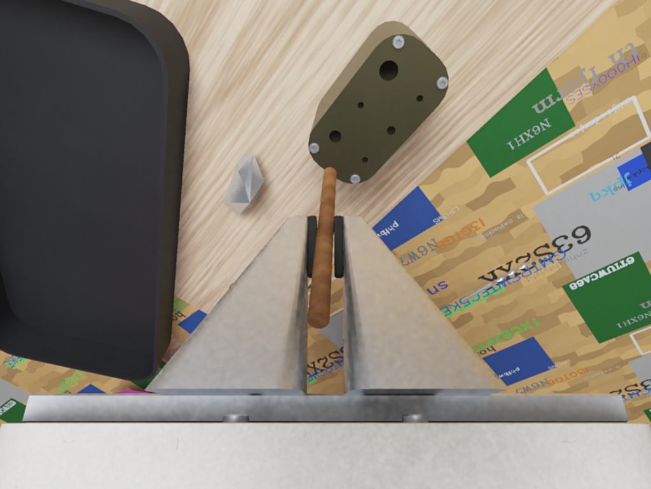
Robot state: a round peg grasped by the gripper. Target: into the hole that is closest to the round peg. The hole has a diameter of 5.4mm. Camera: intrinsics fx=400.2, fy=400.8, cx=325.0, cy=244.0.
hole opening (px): [335, 136]
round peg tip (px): [330, 173]
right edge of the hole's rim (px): [341, 137]
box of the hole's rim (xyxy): [329, 130, 341, 142]
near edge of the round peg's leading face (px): [330, 167]
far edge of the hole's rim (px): [334, 142]
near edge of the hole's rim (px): [336, 130]
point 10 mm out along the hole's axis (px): [334, 144]
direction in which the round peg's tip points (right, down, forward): [0.04, -0.57, 0.82]
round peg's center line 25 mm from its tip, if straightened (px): [325, 208]
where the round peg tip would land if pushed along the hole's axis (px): [335, 134]
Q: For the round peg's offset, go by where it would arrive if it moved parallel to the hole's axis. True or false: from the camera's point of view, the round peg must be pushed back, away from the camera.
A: True
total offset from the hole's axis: 1.1 mm
